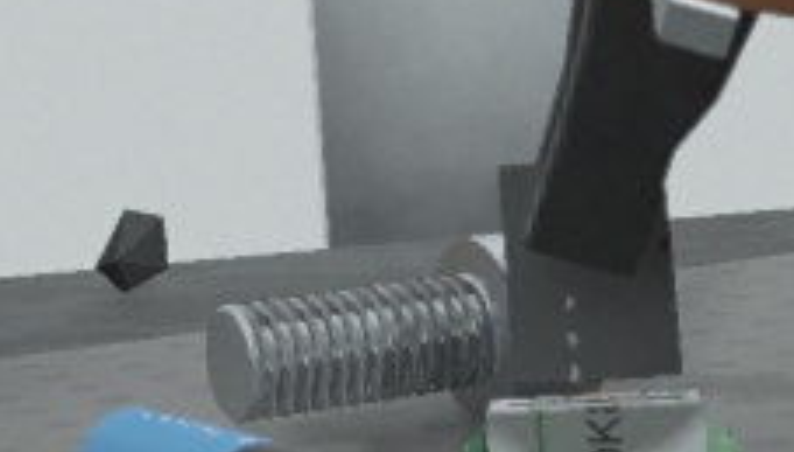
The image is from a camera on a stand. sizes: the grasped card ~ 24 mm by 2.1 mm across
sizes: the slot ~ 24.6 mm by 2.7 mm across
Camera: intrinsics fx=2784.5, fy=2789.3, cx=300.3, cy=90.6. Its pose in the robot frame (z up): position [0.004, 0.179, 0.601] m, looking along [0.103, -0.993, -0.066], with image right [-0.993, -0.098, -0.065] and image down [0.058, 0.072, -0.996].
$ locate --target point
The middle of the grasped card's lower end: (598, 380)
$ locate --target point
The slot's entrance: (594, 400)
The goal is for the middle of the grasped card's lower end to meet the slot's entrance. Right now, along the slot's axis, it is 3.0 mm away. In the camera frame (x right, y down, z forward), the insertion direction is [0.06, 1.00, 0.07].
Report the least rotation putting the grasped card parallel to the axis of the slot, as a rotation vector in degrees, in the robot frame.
[-17, -1, 0]
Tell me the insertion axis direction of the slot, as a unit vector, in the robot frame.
[0.00, 0.00, -1.00]
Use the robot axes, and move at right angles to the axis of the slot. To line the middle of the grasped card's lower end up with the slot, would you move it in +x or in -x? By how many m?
+x, 0.001 m
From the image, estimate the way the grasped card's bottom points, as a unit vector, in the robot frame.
[-0.02, 0.28, -0.96]
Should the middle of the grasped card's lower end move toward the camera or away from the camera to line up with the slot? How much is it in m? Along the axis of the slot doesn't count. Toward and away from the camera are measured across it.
Can't tell exactly from this view: somewhere between 0.006 m toward and 0.006 m away. A closer look or another angle would help.
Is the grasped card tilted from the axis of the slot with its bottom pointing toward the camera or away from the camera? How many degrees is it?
toward, 17°
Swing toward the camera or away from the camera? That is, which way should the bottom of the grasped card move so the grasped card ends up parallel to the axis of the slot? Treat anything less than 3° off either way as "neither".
away
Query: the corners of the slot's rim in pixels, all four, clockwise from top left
(508, 403), (681, 395), (681, 398), (508, 406)
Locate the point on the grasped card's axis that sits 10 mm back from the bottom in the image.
(592, 310)
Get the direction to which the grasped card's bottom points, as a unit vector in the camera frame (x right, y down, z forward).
[0.06, 0.97, -0.22]
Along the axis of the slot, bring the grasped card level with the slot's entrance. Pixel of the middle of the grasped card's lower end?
(599, 401)
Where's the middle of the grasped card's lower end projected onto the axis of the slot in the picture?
(593, 379)
